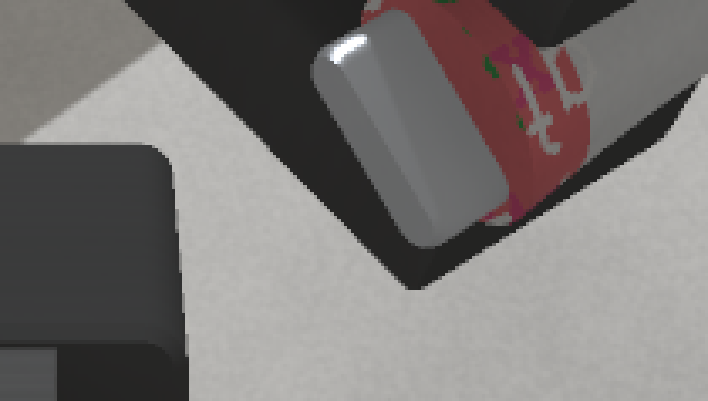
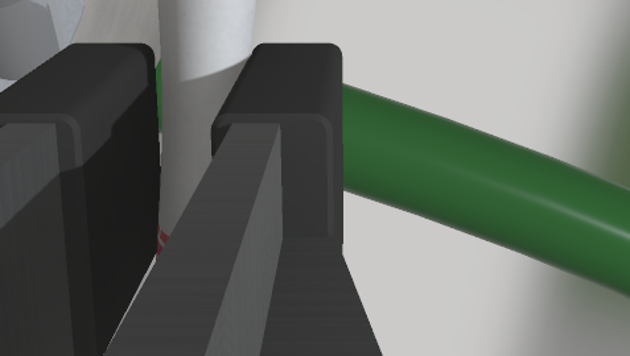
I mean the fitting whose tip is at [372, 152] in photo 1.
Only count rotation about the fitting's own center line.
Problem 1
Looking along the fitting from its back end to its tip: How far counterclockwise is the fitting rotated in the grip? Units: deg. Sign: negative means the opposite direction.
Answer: 25

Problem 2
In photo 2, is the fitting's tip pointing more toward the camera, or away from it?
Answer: Away
